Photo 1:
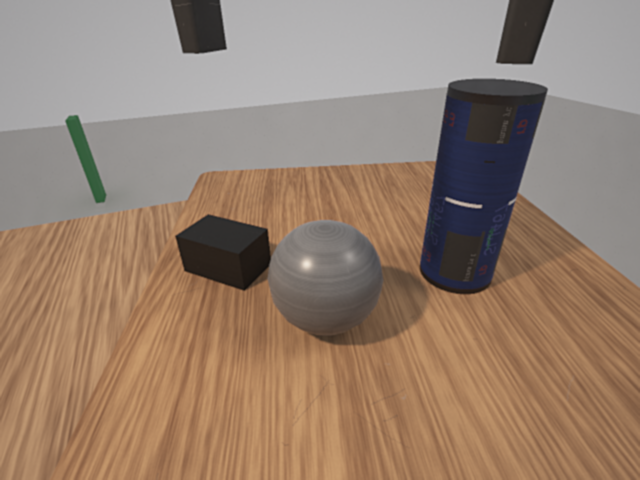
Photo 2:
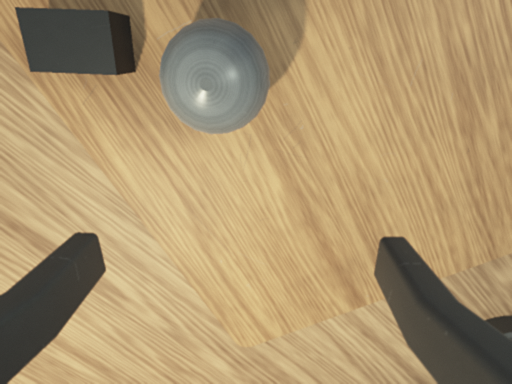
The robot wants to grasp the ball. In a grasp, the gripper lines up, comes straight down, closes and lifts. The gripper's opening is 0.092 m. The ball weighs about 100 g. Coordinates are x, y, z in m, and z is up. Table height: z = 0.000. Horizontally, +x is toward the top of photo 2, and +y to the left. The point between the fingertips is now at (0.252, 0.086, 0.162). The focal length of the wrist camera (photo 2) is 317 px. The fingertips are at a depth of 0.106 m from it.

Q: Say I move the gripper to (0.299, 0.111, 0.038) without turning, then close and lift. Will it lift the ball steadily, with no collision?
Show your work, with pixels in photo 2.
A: Open fingertips: (142, 78) and (287, 77)
Their height above the table: 0.038 m
Way in: clear.
The fingers overlap it by 0.031 m from their tips.
Width at the pads: 0.068 m
Once gripped, the pads press on it about 10° from head-on.
Weight: about 100 g
Center of mass: (215, 79), 0.002 m horizontally from the middle of where it's gripped
The pads can hold that.
Answer: Yes.

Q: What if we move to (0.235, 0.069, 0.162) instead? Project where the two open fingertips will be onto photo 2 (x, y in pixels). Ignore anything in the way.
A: (159, 294) and (419, 299)

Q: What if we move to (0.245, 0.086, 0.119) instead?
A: (148, 211) and (345, 213)

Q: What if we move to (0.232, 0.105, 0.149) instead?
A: (82, 275) and (310, 279)

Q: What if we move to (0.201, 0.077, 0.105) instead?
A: (183, 269) and (347, 272)

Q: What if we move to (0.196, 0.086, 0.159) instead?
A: (131, 361) and (353, 367)

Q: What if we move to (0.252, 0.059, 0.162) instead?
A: (181, 255) and (460, 259)

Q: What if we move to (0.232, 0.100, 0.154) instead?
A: (86, 284) and (324, 289)

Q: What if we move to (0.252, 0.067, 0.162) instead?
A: (159, 254) and (437, 259)
